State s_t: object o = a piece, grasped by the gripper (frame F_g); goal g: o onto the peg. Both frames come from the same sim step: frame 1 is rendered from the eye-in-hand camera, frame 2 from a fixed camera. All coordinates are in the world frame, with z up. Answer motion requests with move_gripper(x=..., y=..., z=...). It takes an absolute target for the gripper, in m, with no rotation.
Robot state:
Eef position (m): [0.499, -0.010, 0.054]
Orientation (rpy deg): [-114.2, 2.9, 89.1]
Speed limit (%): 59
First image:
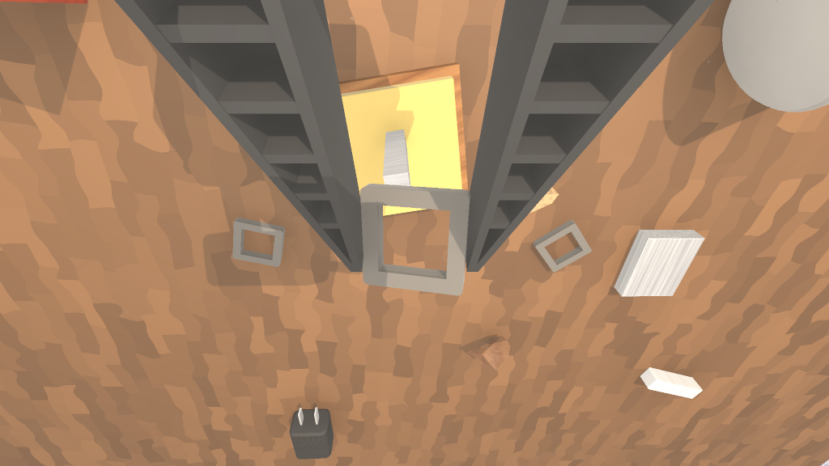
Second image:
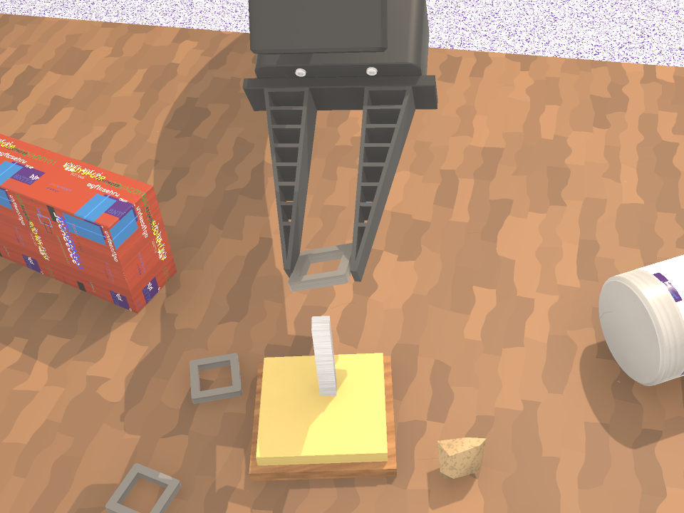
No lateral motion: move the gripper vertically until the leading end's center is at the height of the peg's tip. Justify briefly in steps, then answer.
Now at [0.499, -0.010, 0.054]
Move by [0.000, 0.000, -0.034]
x: 0.499 + 0.000 = 0.499
y: -0.010 + 0.000 = -0.010
z: 0.054 - 0.034 = 0.020
So: move_gripper(x=0.499, y=-0.010, z=0.020)
